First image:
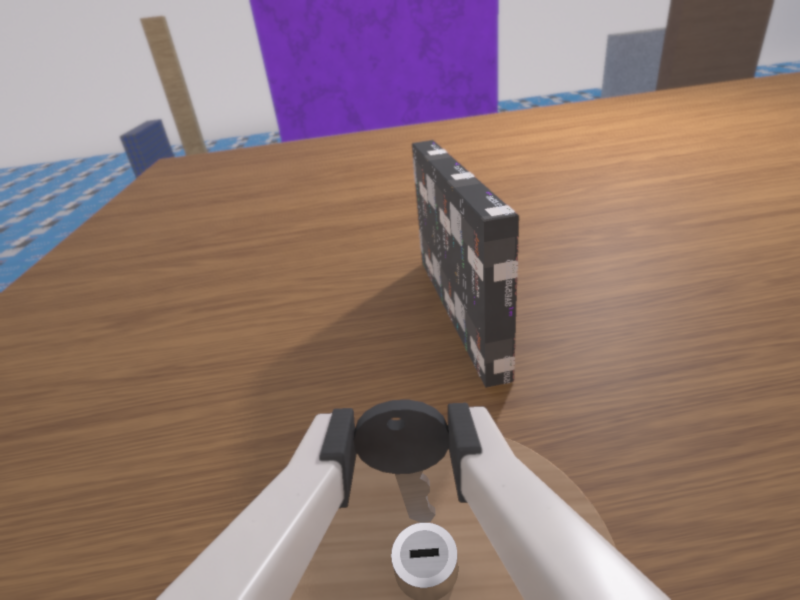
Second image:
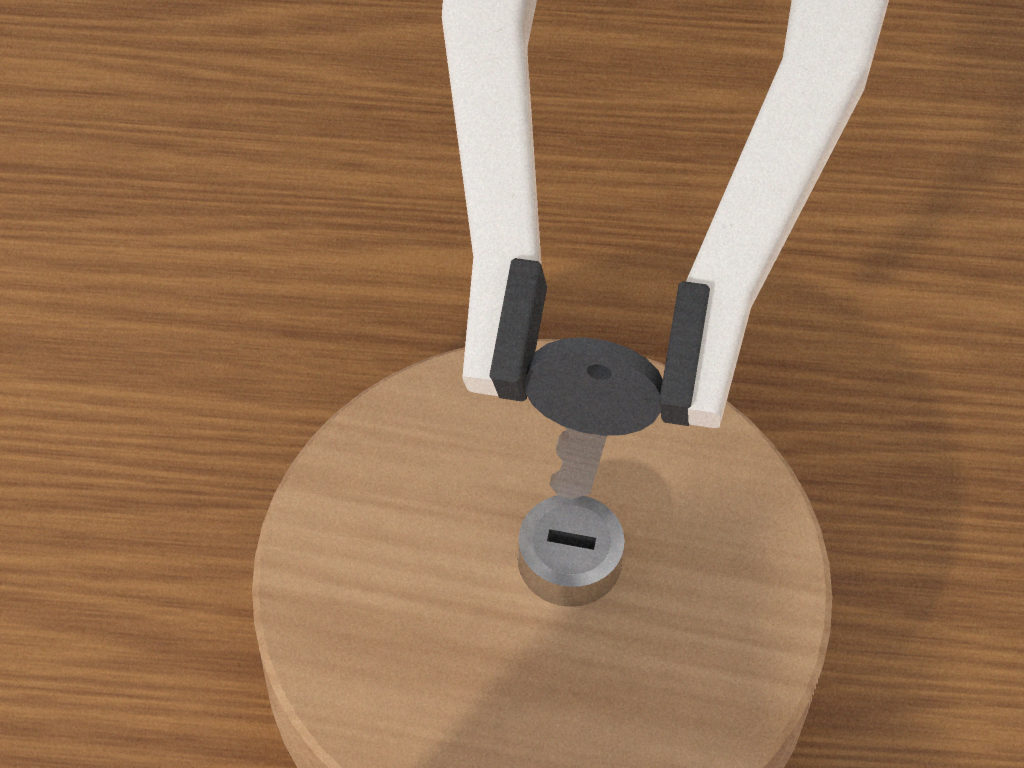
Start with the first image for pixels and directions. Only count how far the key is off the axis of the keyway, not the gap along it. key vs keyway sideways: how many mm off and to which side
2 mm, right

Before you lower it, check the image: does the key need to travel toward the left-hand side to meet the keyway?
Yes

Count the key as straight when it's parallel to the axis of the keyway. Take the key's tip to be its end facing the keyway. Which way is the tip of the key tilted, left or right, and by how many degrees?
Right, 6 degrees

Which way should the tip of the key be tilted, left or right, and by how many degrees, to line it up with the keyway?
Left, 6 degrees

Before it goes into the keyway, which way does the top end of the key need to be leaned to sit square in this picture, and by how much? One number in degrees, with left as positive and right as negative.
-6°
